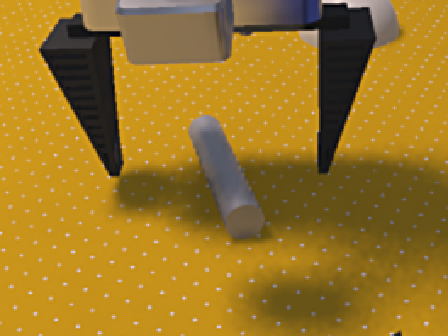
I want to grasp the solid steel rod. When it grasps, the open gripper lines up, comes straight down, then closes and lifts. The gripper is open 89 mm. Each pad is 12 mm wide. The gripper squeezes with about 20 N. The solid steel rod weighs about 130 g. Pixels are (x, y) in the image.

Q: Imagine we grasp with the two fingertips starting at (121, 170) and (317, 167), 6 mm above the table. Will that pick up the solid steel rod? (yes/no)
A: yes
